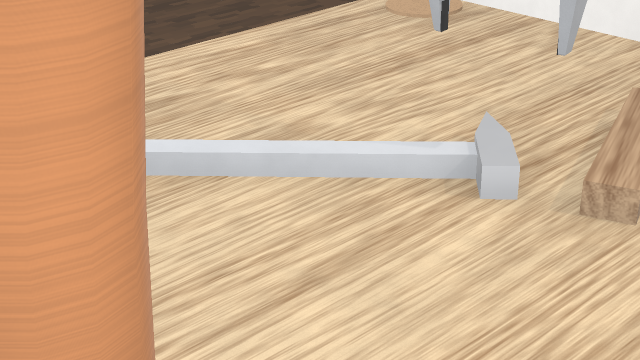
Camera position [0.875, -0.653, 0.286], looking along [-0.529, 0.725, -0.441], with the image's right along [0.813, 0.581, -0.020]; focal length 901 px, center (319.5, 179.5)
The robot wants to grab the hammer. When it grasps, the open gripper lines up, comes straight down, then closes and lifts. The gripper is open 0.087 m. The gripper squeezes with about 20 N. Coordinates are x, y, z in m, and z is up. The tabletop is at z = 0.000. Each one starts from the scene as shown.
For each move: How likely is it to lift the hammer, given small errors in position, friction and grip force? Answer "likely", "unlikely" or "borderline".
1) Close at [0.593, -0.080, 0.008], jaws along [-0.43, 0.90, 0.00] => unlikely
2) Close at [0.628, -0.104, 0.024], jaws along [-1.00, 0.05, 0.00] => borderline
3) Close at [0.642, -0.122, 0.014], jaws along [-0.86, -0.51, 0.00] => likely
